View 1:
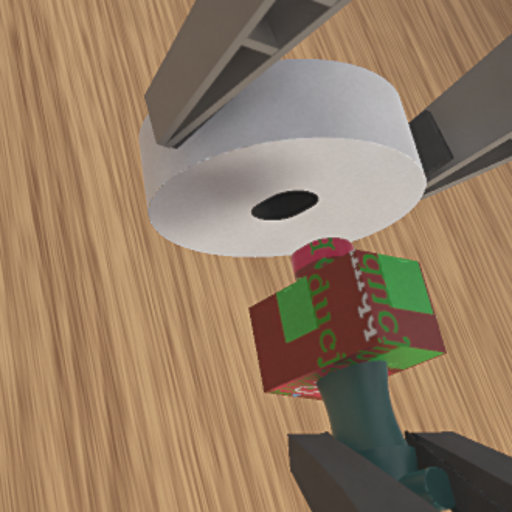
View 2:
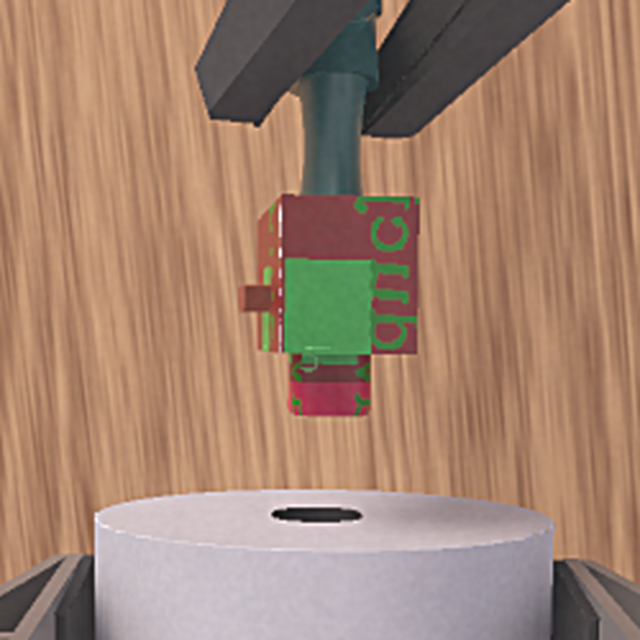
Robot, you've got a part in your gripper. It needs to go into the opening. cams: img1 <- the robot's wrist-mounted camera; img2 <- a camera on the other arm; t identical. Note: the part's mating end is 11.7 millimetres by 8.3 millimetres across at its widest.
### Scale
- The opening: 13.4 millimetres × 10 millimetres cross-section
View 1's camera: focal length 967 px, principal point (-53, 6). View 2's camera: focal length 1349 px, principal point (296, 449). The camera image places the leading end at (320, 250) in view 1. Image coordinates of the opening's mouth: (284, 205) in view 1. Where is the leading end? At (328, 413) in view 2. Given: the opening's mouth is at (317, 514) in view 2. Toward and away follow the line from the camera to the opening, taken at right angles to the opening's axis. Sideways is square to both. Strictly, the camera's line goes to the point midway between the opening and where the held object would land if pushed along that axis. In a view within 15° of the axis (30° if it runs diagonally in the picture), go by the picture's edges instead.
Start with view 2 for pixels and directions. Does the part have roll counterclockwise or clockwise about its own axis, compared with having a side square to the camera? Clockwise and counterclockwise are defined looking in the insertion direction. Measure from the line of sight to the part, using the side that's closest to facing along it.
Counterclockwise
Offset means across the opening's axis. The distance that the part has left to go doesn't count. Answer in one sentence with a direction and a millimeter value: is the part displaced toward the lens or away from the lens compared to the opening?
It is displaced 7 mm toward the lens.
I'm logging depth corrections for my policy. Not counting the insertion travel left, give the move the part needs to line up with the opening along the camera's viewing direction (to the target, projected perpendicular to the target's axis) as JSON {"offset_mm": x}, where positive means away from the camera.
{"offset_mm": 7}
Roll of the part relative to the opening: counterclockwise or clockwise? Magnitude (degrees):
6.0° counterclockwise
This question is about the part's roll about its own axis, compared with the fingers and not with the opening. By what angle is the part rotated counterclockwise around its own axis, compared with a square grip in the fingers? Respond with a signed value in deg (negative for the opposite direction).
-26.4
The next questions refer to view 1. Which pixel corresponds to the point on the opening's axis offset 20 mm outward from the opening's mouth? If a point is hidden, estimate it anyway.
(307, 310)
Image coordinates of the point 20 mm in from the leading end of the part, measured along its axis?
(348, 366)
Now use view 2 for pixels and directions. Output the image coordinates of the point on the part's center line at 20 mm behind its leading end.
(330, 221)
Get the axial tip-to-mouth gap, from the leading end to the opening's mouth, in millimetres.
12
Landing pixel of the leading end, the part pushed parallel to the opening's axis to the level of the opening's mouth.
(327, 522)
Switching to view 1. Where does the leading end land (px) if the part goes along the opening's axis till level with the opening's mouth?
(306, 190)
